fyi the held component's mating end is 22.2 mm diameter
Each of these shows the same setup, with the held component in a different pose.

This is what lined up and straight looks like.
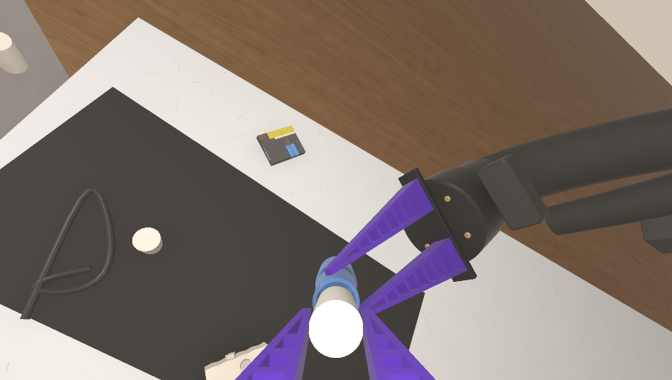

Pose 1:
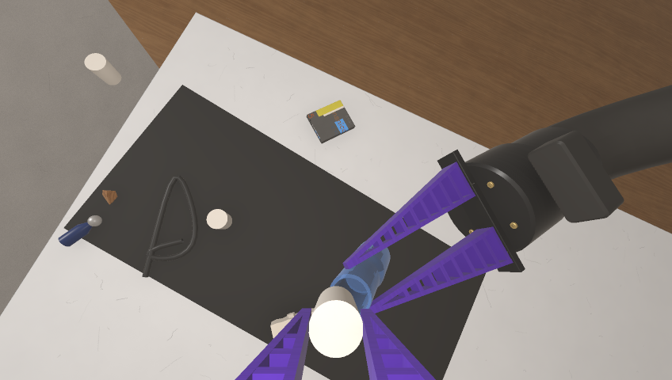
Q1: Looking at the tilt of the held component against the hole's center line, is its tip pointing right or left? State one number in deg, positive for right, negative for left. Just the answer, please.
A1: -16

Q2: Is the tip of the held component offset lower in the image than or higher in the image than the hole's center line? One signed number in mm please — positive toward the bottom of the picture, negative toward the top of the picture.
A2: -2.5

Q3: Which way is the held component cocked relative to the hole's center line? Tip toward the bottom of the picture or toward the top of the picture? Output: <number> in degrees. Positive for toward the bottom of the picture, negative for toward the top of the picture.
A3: 9

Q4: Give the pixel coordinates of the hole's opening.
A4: (349, 296)

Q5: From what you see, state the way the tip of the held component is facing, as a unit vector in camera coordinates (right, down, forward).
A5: [0.00, 0.12, 0.99]

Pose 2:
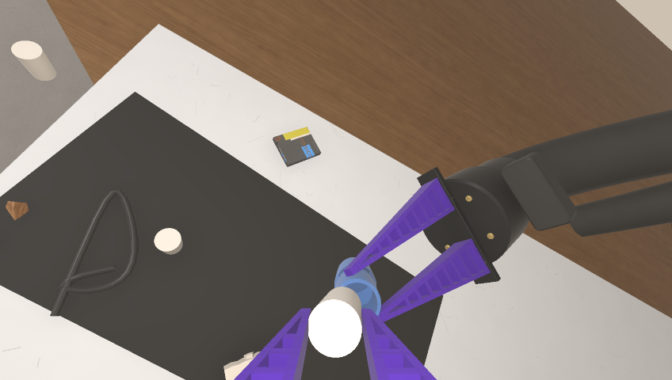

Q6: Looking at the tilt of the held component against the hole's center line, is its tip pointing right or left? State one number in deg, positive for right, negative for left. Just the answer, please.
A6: 4

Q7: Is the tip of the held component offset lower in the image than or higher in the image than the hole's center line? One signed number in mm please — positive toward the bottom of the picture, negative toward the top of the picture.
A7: 0.3

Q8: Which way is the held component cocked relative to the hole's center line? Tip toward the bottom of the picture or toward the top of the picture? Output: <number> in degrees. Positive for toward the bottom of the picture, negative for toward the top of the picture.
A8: 0

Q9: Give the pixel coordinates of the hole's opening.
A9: (357, 303)

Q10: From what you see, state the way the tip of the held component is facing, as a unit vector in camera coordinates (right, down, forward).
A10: [0.12, 0.14, 0.98]

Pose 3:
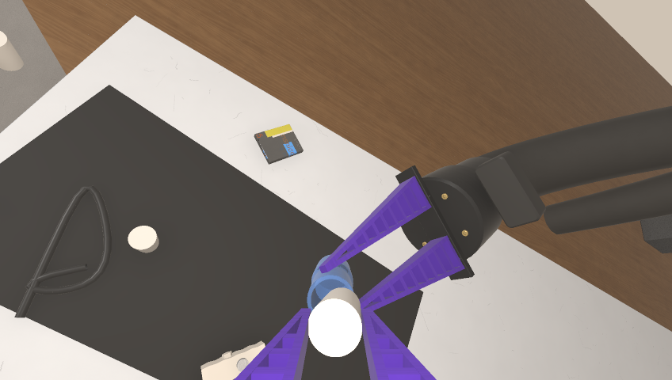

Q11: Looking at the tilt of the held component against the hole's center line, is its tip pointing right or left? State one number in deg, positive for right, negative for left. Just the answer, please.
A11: 6

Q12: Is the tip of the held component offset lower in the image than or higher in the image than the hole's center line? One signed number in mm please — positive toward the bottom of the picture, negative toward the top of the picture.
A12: 2.6

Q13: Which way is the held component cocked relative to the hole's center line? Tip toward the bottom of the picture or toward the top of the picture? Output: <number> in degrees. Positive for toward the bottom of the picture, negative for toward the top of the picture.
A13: 2

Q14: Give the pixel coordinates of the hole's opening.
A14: (330, 299)

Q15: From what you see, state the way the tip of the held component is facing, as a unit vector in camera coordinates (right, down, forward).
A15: [0.11, 0.16, 0.98]

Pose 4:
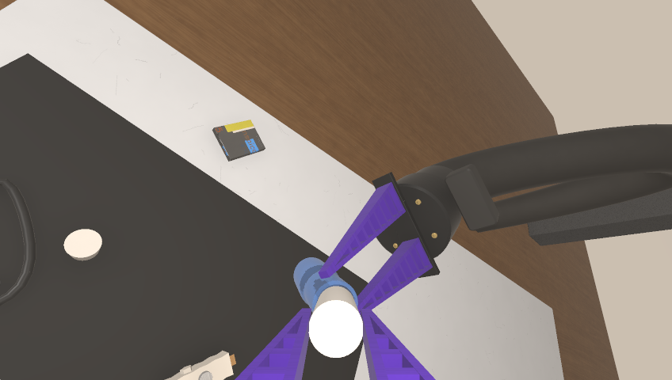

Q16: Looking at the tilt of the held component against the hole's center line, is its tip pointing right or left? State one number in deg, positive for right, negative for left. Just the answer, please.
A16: 14

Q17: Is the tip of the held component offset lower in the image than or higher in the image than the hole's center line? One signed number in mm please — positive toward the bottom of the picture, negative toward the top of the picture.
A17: -1.9

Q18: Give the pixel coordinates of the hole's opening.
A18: (335, 304)

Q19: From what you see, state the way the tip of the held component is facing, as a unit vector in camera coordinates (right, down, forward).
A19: [0.00, 0.12, 0.99]

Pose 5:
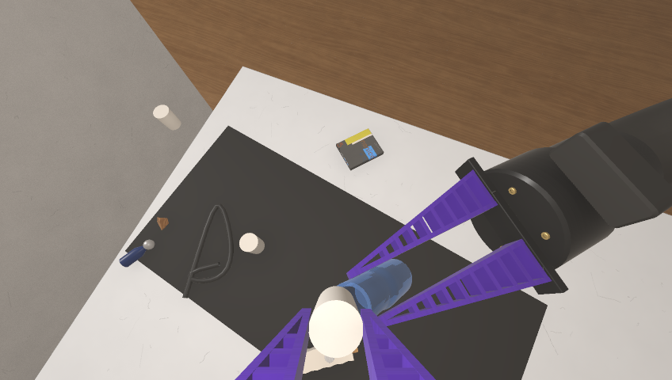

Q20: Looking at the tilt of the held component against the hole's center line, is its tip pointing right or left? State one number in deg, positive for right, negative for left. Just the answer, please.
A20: -27

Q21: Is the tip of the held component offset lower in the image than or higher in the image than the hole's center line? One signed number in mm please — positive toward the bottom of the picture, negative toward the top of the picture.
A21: -3.2

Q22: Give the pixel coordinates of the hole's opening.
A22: (349, 306)

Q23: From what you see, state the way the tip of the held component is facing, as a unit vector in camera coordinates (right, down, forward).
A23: [0.00, 0.12, 0.99]

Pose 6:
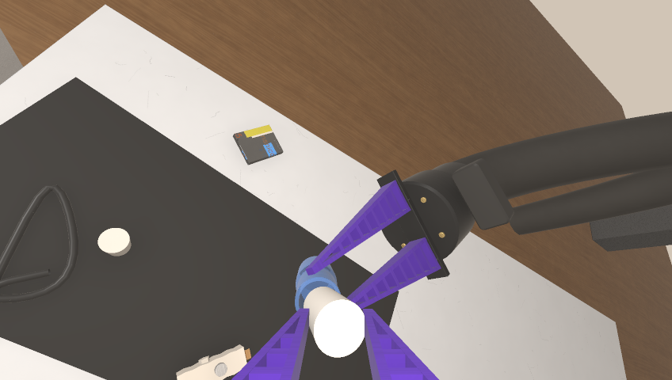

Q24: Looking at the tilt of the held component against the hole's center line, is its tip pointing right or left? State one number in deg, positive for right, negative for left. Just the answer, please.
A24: -10

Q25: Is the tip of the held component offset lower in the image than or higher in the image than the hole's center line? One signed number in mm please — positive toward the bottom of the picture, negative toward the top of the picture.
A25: 0.1

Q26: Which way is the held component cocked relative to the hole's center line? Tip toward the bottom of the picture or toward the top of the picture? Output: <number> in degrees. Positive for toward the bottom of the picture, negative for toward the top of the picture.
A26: 0

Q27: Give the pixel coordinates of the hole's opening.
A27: (318, 301)

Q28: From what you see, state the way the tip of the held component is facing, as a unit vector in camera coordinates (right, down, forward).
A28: [-0.27, 0.12, 0.96]

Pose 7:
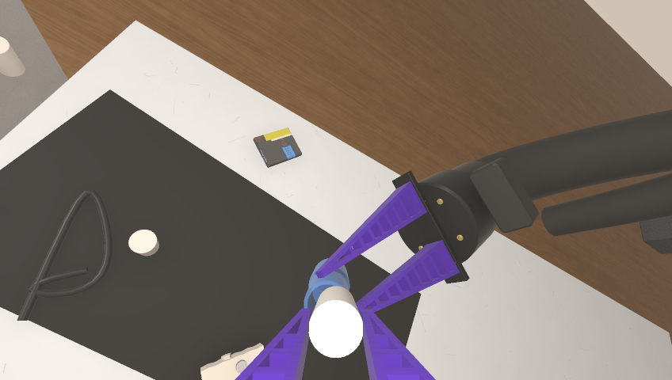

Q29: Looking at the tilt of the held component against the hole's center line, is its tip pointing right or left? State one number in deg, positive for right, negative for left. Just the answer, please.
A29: 0

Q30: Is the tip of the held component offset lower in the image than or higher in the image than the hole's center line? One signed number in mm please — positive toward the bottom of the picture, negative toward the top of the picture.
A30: -2.1

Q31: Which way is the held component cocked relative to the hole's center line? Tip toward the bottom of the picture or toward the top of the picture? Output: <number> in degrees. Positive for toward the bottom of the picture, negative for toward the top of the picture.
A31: 0

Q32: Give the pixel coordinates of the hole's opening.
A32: (327, 304)

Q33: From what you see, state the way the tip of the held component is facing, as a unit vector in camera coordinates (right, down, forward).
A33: [0.00, 0.12, 0.99]
